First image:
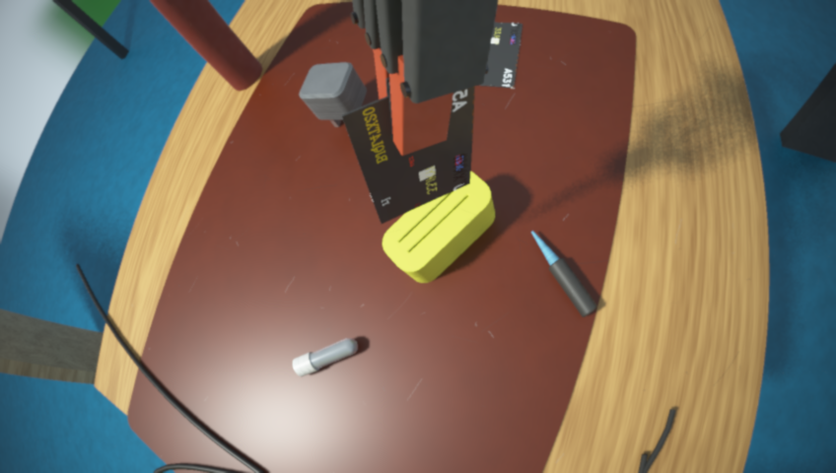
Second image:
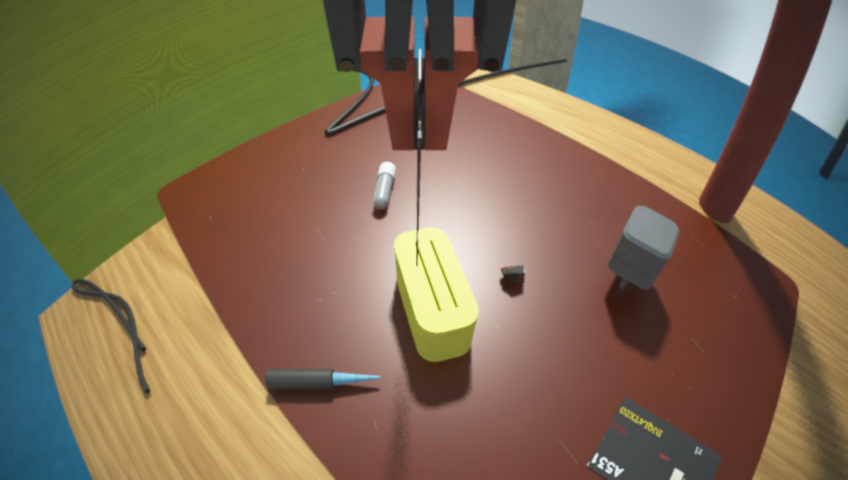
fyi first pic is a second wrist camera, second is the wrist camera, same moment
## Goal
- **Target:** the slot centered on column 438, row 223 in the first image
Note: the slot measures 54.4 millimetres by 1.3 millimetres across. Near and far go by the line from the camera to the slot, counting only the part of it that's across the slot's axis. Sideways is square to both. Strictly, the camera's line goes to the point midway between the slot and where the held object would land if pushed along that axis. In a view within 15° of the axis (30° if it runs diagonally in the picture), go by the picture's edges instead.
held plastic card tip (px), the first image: (426, 203)
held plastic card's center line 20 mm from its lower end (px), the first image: (423, 183)
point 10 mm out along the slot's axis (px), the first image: (435, 217)
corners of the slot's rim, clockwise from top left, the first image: (409, 249), (466, 195), (467, 196), (410, 251)
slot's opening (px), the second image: (427, 274)
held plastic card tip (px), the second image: (417, 220)
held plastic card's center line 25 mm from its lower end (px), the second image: (417, 191)
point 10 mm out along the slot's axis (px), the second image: (427, 264)
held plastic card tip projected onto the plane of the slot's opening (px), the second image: (417, 274)
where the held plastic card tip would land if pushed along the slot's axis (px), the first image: (443, 230)
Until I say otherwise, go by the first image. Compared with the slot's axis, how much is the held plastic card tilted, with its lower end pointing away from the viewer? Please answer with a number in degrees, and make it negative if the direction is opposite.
-0.6
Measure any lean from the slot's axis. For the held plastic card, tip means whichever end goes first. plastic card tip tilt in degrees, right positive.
-11.8
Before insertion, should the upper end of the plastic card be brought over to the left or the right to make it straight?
left
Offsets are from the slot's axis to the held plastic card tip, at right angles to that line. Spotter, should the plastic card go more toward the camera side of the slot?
No
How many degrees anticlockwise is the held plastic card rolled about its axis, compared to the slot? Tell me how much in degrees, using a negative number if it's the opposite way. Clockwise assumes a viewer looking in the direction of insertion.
-15.0
